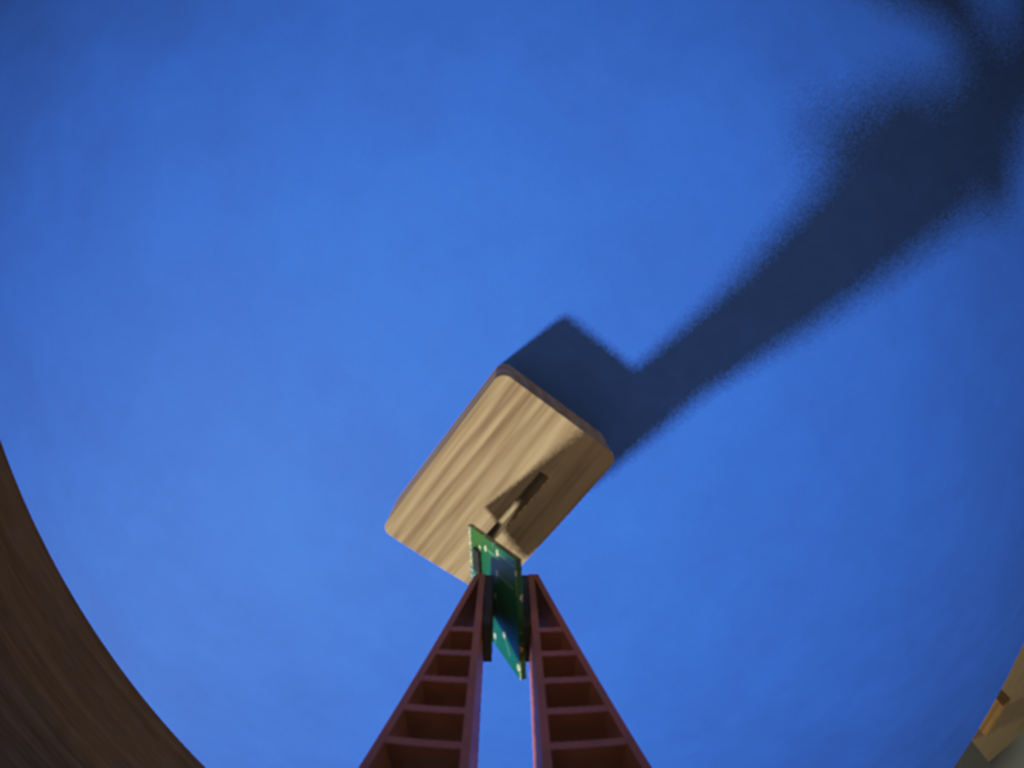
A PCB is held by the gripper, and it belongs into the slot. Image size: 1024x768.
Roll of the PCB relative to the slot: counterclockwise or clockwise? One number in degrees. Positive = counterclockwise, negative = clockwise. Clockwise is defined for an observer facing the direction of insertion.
37

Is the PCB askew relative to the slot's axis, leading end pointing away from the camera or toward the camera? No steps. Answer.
Away

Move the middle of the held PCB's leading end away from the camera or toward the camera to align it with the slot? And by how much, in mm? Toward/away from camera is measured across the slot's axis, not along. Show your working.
Leading end at [472, 569], slot at [513, 510]
Gap along the axis ≈ 10.0 mm
Pushed straight in, it lands at [474, 553]
Its miss has a component of 44.6 px away from the camera
Scale that way ≈ 2.48 px/mm
Offset = 44.6 / 2.48 = 18.0 mm
=> Toward, 18.0 mm

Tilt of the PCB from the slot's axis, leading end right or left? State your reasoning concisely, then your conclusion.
Leading end at [472, 569]
50 mm back along its center line: [517, 619]
If it were straight, that would be at [460, 680]
The difference has a component of 54.3 px right
At about 4.18 px/mm, that's 54.3 / 4.18 = 13.0 mm
Its rear end leans asin(13.0 / 50) = 15° that way, so its leading end points left
=> Left

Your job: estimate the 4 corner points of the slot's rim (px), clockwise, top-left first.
[540, 471], [549, 477], [489, 546], [480, 541]

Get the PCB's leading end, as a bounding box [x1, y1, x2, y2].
[467, 523, 477, 612]

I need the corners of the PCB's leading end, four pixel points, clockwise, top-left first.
[467, 524], [472, 523], [477, 612], [473, 612]

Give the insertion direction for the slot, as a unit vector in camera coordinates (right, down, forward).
[-0.01, -0.23, 0.97]

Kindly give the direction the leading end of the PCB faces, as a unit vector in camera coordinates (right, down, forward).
[-0.29, 0.13, 0.95]
